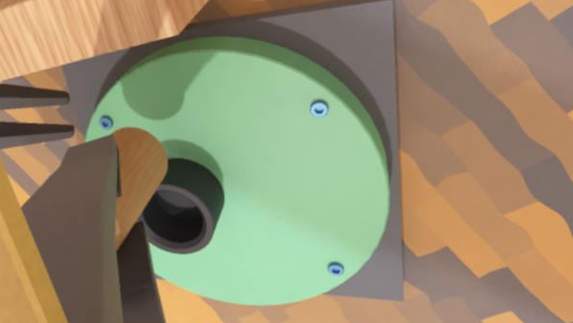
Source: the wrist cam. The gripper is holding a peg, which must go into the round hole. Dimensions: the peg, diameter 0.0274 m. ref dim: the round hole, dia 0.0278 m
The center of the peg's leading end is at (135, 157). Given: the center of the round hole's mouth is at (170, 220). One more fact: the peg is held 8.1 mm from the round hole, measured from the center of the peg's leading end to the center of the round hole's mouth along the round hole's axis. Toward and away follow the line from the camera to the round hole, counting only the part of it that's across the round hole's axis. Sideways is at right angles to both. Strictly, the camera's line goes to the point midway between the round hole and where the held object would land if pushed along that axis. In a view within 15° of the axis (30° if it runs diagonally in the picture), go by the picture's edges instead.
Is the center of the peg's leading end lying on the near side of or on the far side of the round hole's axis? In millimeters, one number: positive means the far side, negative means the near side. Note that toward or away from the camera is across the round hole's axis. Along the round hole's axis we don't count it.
-26.9
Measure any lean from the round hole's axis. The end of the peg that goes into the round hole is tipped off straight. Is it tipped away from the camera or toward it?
away
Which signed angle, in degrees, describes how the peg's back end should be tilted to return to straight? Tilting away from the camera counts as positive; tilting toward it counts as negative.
+6°
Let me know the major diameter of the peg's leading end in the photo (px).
61
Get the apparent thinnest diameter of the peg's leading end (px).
51
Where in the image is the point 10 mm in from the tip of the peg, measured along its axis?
(127, 168)
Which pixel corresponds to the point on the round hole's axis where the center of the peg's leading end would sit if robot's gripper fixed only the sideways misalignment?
(165, 232)
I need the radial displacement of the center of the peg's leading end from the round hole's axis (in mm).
37.2
